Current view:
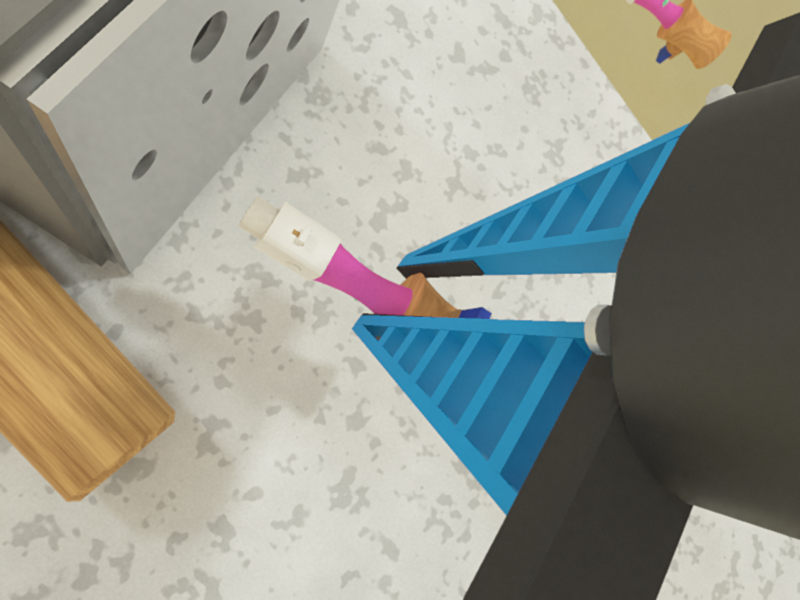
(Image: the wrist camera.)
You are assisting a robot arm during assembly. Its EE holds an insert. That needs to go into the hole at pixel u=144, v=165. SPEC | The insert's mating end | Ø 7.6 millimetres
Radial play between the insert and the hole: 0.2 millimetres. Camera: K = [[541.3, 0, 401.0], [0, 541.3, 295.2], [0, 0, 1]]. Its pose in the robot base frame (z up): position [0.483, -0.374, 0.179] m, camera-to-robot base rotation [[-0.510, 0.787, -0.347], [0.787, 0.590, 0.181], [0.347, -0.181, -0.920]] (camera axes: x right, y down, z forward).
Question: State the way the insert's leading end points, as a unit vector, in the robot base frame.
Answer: [0.12, -0.99, 0.13]

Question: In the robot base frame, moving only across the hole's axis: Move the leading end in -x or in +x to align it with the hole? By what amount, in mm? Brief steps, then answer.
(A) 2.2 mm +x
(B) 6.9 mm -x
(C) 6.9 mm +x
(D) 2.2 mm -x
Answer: Move down in the image ≈ 4.6 mm, along [0.96, 0.02, -0.30]
Move away from the camera ≈ 7.4 mm, along [-0.30, -0.01, -0.96]
x: 4.6 × 0.96 + 7.4 × -0.3 = 2.2 mm
Answer: A

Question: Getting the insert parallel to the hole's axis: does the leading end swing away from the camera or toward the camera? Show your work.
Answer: If it were straight, the insert would be seen about 83° from end-on
It's seen about 92° from end-on
Its back end leans 92 - 83 = 9° away from the camera, so its leading end points toward the camera
Answer: Away

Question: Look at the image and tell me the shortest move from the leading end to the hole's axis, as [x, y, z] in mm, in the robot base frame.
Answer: [2.2, 0.0, -8.4]

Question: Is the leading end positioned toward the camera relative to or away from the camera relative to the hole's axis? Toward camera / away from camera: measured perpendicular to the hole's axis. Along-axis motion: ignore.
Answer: Toward

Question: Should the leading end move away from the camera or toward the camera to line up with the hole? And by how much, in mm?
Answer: 7.4 mm away

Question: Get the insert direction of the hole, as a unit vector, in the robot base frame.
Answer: [0.02, -1.00, 0.00]

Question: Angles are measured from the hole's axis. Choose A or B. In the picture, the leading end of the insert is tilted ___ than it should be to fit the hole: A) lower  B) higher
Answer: A

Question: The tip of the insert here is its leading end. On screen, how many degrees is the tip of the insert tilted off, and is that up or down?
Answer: 3°, down

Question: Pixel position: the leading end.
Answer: [247, 210]

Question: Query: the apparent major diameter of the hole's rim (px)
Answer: 38

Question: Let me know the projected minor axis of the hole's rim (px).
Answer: 12

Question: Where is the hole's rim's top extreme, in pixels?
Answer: [155, 149]

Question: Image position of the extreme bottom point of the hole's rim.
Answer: [133, 180]

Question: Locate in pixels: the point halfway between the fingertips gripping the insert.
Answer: [384, 295]

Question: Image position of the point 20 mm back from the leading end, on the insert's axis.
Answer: [327, 262]

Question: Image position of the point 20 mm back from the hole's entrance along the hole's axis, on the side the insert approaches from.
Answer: [225, 221]

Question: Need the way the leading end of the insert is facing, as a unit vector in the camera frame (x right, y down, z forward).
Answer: [-0.79, -0.51, -0.33]

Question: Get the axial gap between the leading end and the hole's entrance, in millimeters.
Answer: 23.3

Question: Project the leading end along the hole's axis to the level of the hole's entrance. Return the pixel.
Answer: [148, 140]
